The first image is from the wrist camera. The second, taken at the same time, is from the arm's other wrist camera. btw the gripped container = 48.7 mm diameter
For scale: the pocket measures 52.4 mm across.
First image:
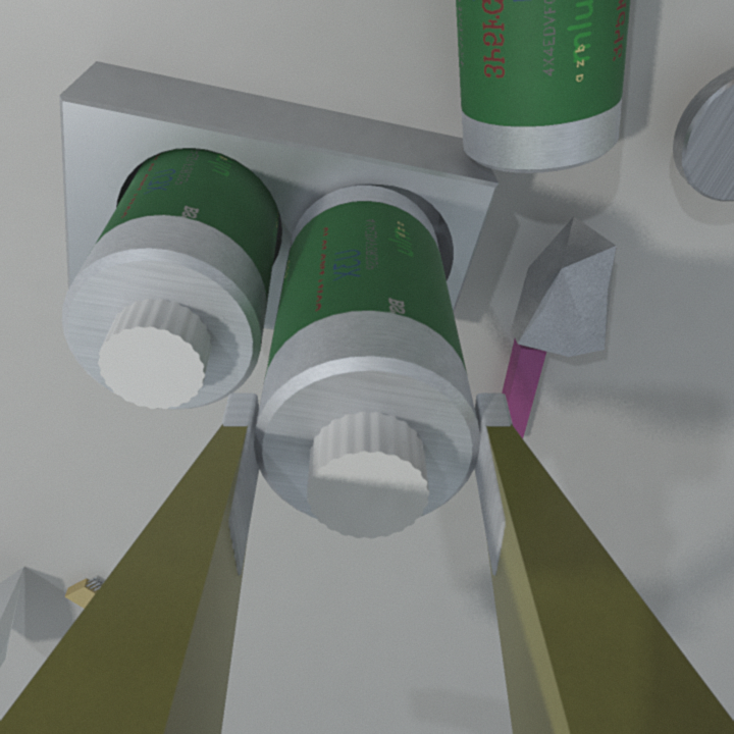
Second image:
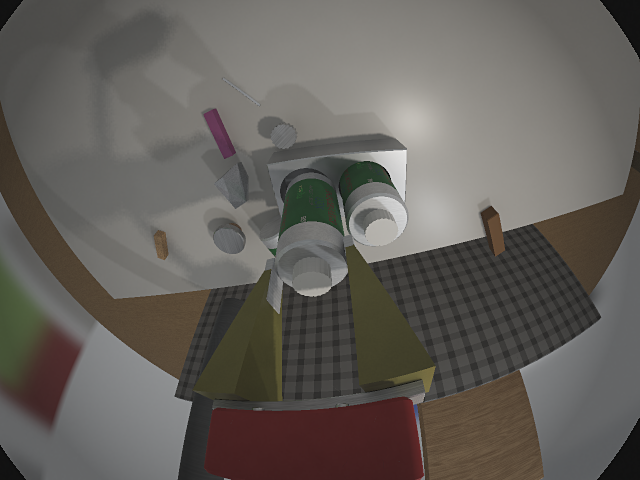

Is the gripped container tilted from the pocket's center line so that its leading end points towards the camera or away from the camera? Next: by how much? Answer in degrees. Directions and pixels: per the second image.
Towards, 1.4°
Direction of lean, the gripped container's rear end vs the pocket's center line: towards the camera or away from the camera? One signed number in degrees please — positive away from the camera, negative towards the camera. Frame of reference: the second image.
1.4
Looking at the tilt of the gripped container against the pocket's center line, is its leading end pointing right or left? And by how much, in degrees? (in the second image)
Left, 2.6°
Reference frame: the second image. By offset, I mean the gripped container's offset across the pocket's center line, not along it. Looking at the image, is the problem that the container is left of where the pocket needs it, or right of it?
It's right of it.
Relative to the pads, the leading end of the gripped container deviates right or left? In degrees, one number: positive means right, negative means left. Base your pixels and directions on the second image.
0.6
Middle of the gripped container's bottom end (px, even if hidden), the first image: (364, 254)
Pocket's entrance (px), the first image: (375, 259)
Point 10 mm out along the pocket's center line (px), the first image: (377, 274)
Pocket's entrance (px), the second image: (306, 193)
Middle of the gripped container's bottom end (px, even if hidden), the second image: (311, 194)
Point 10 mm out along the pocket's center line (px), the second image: (306, 197)
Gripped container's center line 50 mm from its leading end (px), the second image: (311, 225)
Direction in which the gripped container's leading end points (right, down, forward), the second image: [-0.01, -0.64, 0.77]
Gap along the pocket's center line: 1.3 mm
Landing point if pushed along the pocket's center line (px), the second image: (311, 193)
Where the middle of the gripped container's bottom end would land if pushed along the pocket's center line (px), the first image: (363, 252)
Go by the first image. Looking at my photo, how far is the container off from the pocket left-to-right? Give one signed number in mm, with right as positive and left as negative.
-3.6 mm
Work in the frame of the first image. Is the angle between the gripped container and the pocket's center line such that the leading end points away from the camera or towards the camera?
Away
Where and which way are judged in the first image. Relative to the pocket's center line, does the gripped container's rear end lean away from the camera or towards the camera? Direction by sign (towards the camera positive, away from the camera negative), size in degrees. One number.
2.5
